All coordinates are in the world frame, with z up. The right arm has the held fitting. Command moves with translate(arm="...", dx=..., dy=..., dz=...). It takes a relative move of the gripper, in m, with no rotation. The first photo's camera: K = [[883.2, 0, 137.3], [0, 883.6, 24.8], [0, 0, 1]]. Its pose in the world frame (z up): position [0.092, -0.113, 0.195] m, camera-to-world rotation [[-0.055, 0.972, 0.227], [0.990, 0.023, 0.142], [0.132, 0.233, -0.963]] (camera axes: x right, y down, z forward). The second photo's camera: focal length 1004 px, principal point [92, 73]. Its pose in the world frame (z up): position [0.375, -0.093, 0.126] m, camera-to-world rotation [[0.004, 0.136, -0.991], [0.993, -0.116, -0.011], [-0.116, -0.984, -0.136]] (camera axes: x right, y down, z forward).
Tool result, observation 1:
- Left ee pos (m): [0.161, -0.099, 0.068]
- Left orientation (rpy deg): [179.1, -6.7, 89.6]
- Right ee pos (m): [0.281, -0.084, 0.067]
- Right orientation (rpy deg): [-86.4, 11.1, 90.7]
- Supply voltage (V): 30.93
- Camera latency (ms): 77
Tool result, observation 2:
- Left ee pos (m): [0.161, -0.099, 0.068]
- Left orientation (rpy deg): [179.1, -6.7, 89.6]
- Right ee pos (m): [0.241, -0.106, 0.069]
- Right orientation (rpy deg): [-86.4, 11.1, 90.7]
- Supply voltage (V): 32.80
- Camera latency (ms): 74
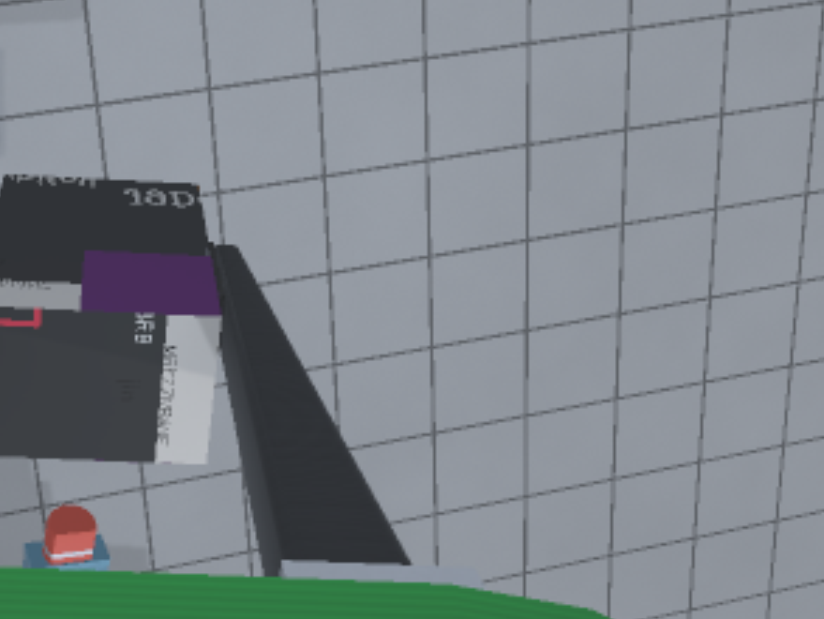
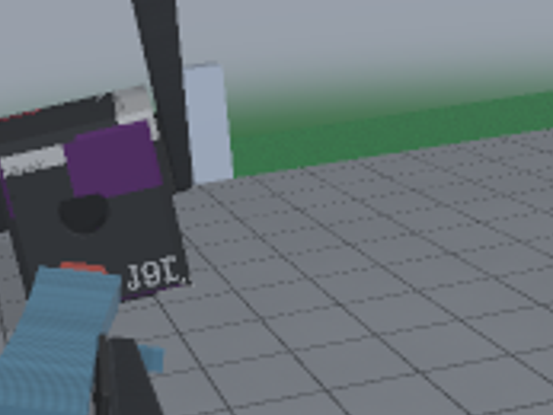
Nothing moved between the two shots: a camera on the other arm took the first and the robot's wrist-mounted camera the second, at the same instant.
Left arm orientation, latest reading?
[179.1, -6.7, 89.6]
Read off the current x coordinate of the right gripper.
0.241
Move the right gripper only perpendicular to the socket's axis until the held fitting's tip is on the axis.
translate(arm="right", dx=0.000, dy=0.000, dz=0.002)
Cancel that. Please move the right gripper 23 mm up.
translate(arm="right", dx=0.000, dy=0.000, dz=0.023)
